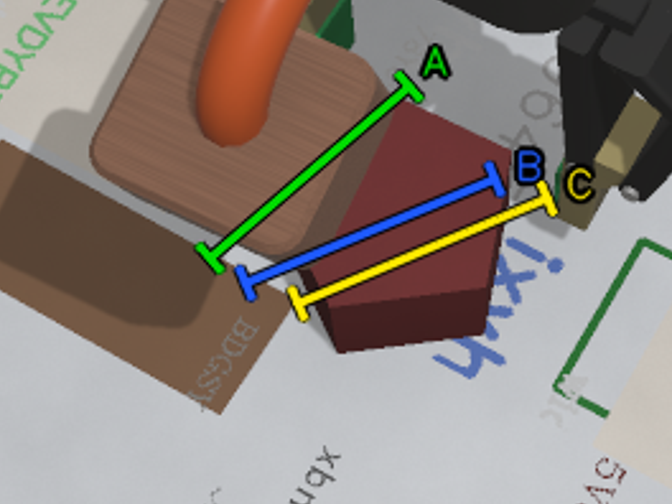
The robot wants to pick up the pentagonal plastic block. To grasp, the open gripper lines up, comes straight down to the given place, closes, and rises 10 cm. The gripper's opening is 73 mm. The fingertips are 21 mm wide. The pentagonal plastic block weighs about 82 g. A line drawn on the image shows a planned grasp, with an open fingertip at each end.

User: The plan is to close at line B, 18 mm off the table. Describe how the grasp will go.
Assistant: A finger hits the pentagonal plastic block on the way in.
